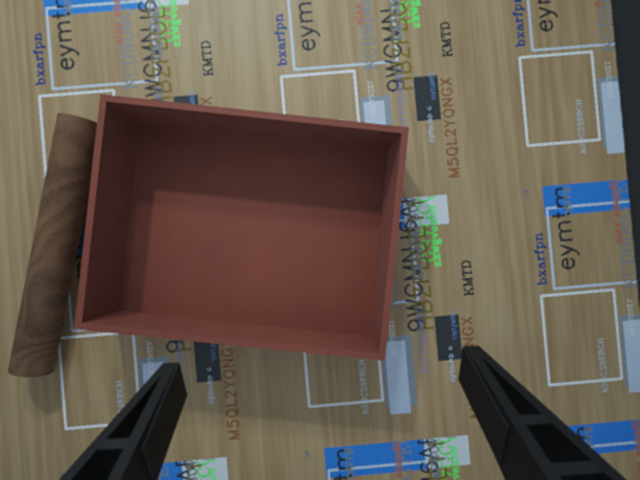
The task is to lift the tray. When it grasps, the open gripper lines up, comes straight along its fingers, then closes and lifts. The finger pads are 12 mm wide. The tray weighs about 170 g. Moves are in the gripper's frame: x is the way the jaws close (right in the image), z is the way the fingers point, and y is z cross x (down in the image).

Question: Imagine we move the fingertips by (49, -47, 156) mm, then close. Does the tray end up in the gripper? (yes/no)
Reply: no

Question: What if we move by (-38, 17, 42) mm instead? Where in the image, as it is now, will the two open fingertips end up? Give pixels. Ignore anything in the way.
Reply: (125, 338) and (323, 327)
